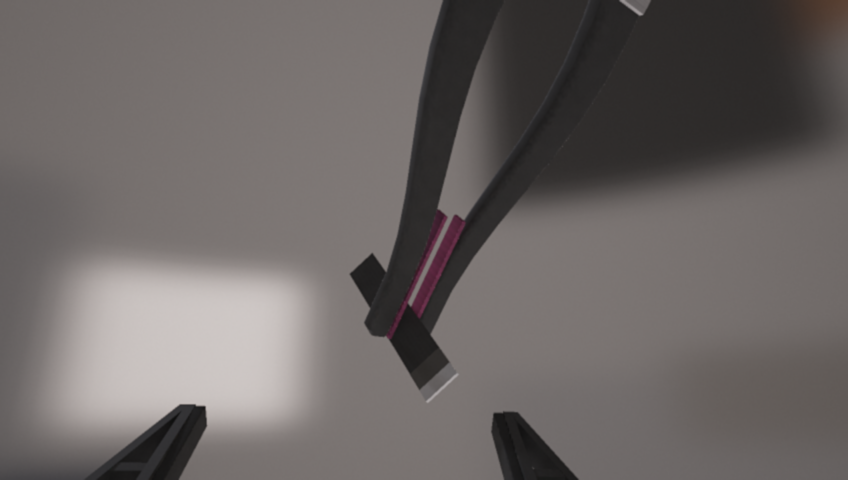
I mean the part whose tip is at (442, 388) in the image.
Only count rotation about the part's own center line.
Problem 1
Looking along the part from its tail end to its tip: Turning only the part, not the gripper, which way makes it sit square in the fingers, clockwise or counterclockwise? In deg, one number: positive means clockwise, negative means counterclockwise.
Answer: 27
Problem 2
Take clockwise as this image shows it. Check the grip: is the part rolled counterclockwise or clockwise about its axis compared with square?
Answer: Clockwise
